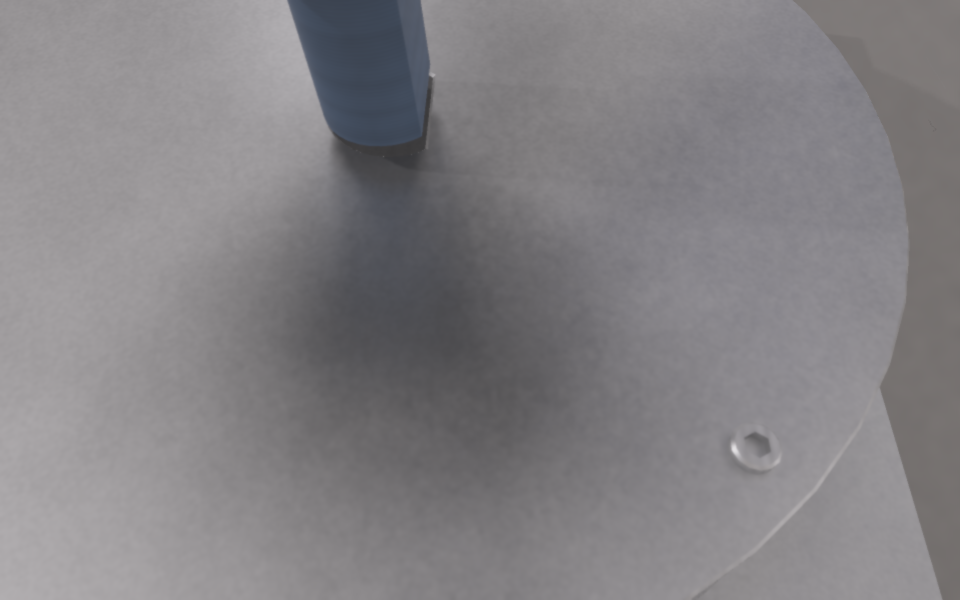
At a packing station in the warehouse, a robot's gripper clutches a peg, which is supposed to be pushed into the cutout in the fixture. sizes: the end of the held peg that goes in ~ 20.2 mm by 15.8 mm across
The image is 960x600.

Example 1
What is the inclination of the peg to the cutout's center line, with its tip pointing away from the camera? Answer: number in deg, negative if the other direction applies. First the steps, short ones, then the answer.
Tip at (388, 99)
10 mm back along its center line: (376, 43)
If it were straight, that would be at (382, 44)
The difference has a component of 1.7 px away from the camera
At about 4.54 px/mm, that's 1.7 / 4.54 = 0.4 mm
Its back end leans asin(0.4 / 10) = 2° that way, so its tip points toward the camera
Answer: -2
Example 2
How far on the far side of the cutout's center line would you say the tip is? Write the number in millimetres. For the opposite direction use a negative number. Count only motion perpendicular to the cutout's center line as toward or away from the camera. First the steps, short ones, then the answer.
Tip at (388, 99), cutout at (392, 108)
Gap along the axis ≈ 4.3 mm
Pushed straight in, it lands at (391, 121)
Its miss has a component of 12.4 px toward the camera
Scale that way ≈ 4.39 px/mm
Offset = 12.4 / 4.39 = 2.8 mm
Answer: -2.8
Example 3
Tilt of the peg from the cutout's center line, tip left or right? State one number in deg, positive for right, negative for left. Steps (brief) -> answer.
Tip at (388, 99)
10 mm back along its center line: (376, 43)
If it were straight, that would be at (382, 44)
The difference has a component of 5.8 px left
At about 7.15 px/mm, that's 5.8 / 7.15 = 0.8 mm
Its back end leans asin(0.8 / 10) = 5° that way, so its tip points right
Answer: +5
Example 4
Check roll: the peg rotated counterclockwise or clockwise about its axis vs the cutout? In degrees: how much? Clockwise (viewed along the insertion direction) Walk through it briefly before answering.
Across its tip, its midline runs from (337, 101) to (440, 98)
Matched to the cutout, that would run from (337, 101) to (440, 98)
So it's rolled about 0°
Answer: 0 deg
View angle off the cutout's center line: 48 deg
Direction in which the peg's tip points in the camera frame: [0.07, 0.57, 0.82]
